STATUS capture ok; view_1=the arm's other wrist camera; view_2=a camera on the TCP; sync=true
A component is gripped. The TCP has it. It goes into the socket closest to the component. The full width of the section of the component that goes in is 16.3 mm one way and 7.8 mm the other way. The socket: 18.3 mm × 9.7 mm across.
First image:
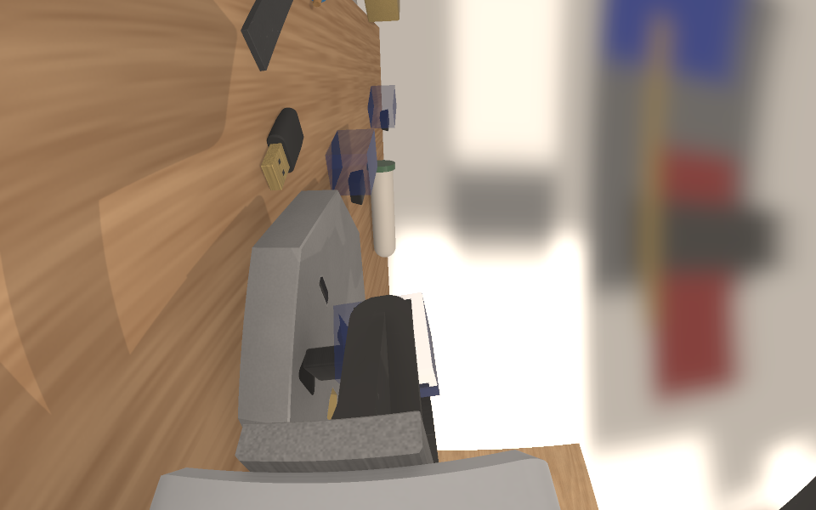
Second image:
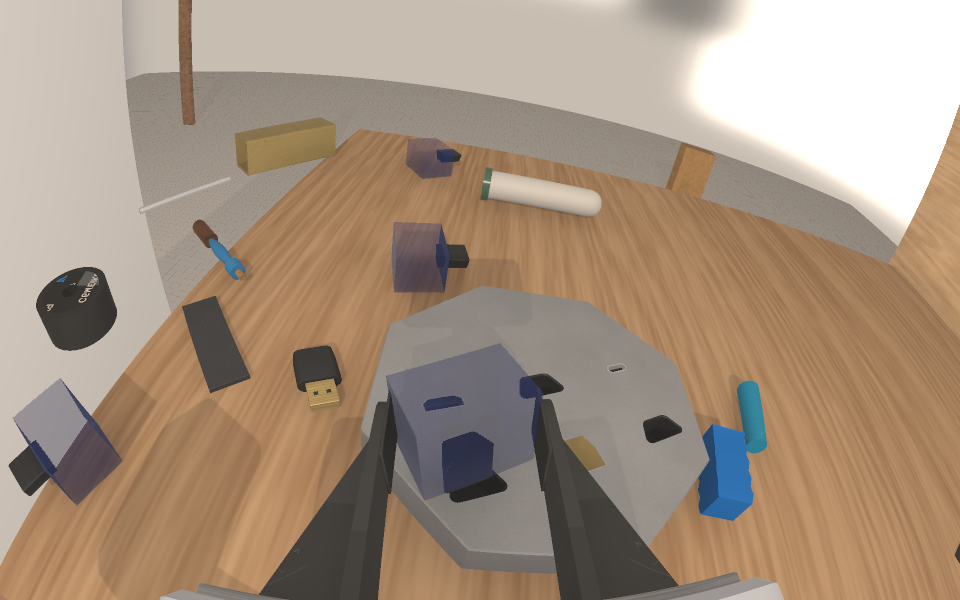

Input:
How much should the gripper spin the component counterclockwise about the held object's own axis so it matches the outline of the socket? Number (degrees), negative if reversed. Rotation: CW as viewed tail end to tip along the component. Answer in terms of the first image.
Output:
-5.1

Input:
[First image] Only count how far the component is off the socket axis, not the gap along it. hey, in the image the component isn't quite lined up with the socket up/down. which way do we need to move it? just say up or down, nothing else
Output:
down

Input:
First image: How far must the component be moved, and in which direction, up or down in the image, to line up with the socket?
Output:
3.2 mm down

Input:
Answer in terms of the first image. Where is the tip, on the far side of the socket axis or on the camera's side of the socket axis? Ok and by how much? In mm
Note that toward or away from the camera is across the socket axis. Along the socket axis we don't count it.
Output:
camera's side, 2.4 mm

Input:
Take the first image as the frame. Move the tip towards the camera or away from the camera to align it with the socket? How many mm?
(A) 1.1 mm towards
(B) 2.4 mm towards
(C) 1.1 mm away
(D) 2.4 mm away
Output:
D
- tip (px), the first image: x=311, y=364
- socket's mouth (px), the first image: x=308, y=373
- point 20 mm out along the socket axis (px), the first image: x=366, y=377
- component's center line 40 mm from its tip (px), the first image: x=430, y=348
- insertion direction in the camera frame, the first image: [-1.00, -0.01, 0.07]
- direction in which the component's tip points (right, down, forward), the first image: [-0.98, 0.17, 0.07]
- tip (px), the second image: x=464, y=477
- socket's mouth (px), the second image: x=475, y=482
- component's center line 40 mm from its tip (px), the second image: x=463, y=386
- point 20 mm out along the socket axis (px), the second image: x=486, y=449
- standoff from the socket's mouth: 1.7 mm
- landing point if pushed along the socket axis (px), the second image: x=463, y=479
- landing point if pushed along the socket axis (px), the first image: x=307, y=363
